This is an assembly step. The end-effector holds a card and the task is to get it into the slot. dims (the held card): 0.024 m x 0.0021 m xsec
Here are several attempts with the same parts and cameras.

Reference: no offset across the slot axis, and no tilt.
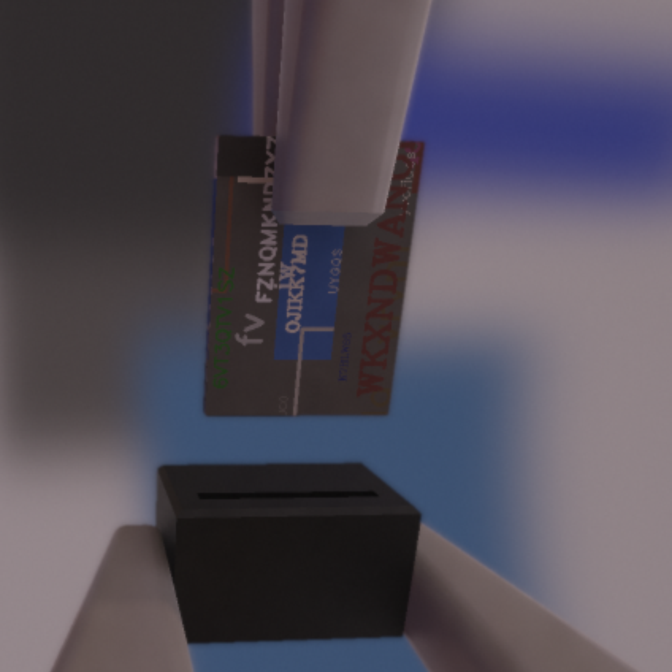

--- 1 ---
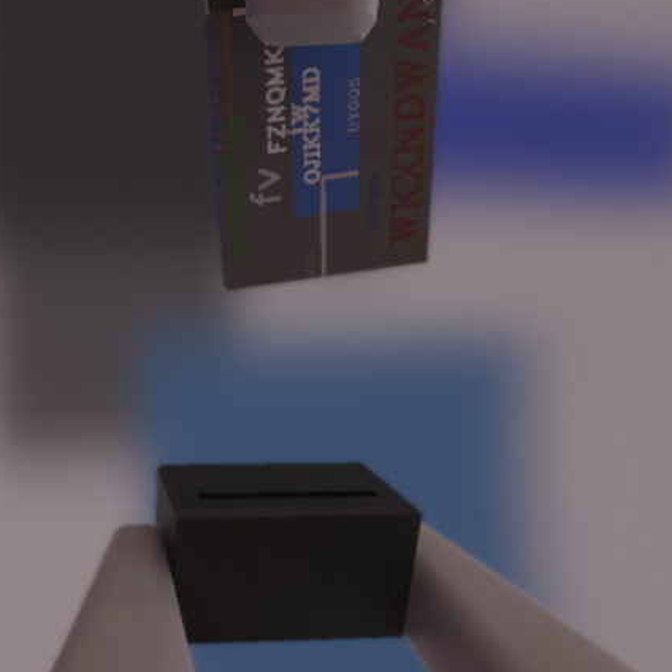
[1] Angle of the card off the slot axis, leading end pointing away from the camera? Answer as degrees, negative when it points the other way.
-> 10
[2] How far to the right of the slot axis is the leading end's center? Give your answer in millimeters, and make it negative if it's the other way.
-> 1.9
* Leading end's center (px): (324, 275)
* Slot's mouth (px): (288, 495)

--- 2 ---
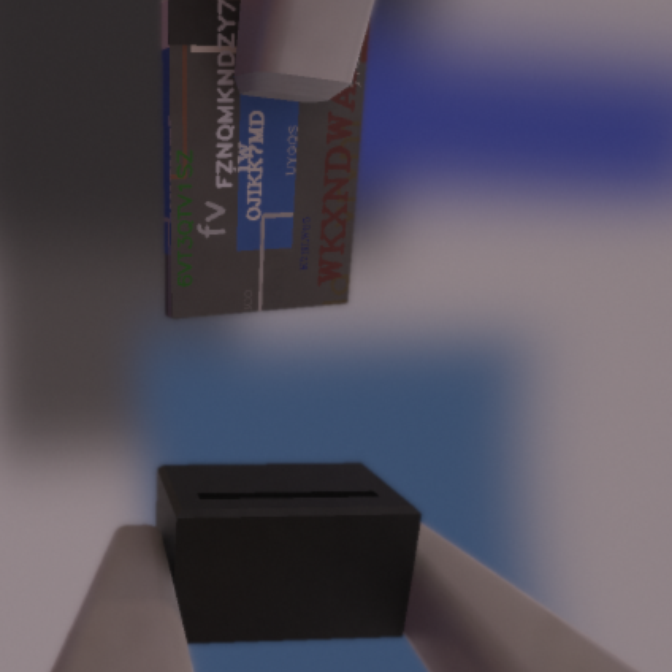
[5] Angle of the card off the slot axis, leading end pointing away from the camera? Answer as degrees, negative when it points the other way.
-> 3
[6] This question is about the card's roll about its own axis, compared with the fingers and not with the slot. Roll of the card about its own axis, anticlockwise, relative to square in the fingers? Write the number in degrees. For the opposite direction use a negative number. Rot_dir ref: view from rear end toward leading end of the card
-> -3
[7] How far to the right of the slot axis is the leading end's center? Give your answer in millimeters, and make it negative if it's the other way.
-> -5.6
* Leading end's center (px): (259, 310)
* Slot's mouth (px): (288, 495)

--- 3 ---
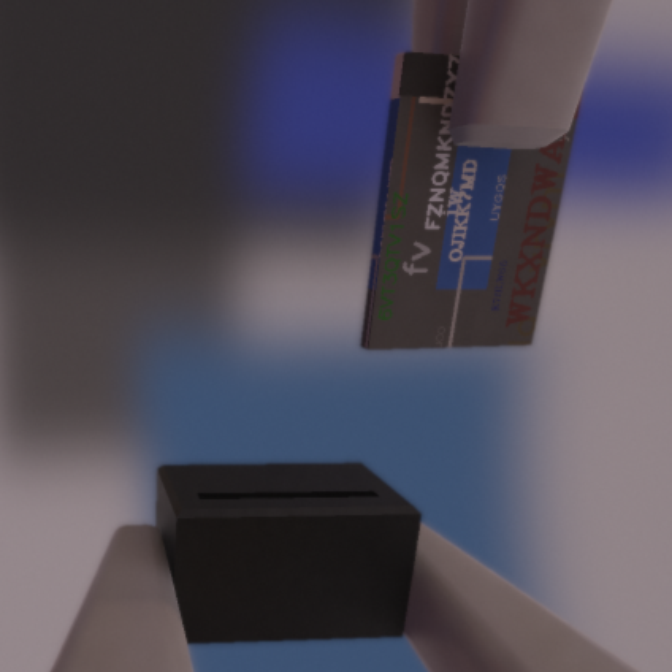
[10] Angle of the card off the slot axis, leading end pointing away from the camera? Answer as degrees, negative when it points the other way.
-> 1
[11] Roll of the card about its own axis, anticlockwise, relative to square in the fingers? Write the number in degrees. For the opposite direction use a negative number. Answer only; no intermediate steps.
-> 10
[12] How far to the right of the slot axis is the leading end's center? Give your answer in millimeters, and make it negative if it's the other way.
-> 17.7
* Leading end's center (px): (447, 346)
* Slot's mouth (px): (288, 495)
